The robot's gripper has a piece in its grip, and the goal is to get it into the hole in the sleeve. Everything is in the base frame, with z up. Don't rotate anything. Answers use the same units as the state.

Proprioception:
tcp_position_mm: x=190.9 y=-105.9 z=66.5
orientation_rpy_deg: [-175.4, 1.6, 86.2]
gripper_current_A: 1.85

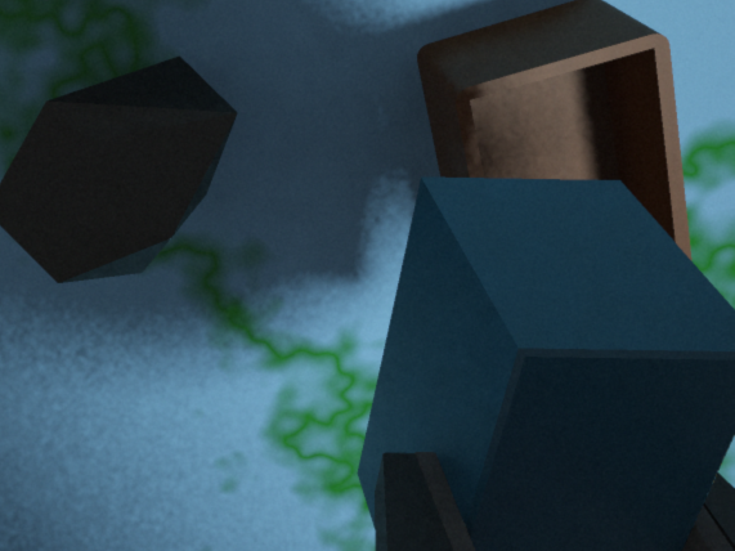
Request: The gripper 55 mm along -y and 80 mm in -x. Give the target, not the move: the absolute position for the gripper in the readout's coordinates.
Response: x=110.9 y=-160.9 z=66.5

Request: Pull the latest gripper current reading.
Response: 1.85 A

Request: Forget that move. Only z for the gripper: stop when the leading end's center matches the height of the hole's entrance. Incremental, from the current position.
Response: x=0.0 y=0.0 z=-23.1
